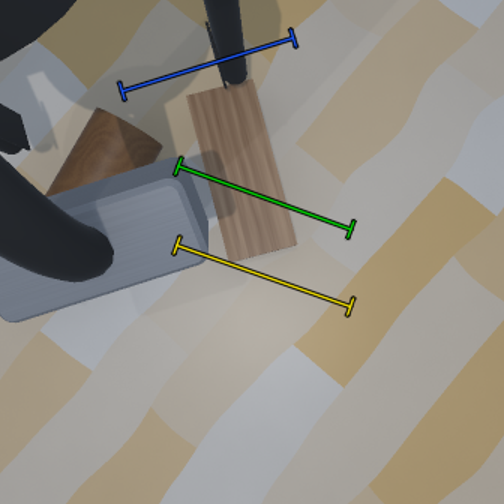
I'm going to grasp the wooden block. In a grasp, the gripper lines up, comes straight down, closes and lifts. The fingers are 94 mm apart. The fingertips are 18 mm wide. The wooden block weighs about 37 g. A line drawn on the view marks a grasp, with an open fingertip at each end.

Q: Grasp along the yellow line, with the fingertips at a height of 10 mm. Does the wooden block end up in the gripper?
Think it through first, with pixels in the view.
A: Open fingertips: [176, 245] and [350, 306]
Way in: clear.
The fingers overlap it by 11 mm from their tips.
They only catch its edge, so the first finger pushes it aside.
Answer: No.
